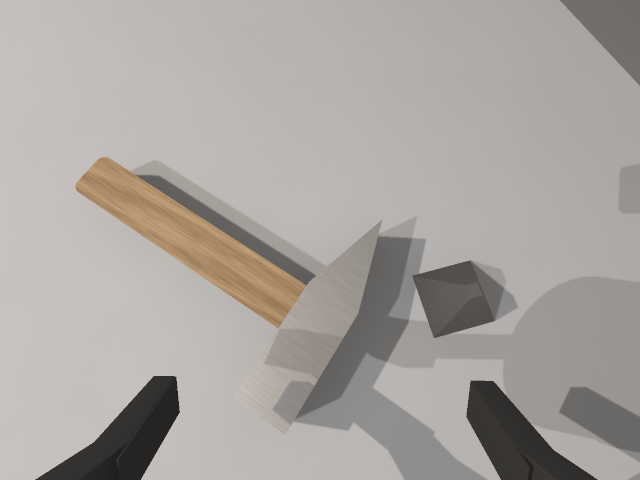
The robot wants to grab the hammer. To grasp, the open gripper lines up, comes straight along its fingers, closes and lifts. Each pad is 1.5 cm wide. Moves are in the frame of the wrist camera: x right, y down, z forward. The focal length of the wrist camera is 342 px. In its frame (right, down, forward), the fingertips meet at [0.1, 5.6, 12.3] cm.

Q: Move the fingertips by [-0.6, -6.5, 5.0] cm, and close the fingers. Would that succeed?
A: No
